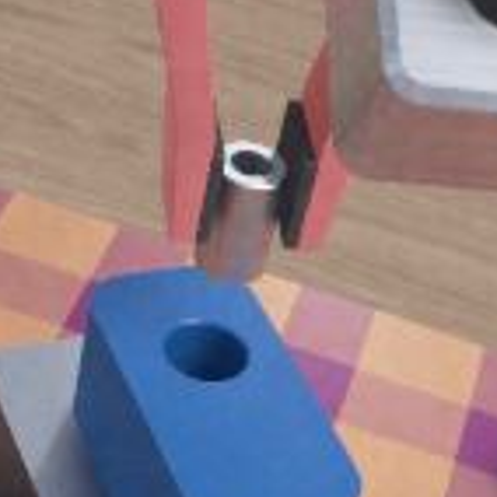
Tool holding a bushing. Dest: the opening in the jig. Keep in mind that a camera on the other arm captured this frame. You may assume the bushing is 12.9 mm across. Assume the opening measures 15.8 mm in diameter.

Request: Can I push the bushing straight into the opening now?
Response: Yes. It's lined up and straight, so slide it straight in.
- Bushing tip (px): [229, 260]
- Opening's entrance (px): [206, 349]
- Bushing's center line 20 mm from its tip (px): [249, 170]
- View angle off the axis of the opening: 48°
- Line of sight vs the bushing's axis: 51°
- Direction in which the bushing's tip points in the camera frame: [-0.05, 0.70, 0.72]
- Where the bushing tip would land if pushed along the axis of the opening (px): [207, 353]
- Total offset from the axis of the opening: 1.1 mm
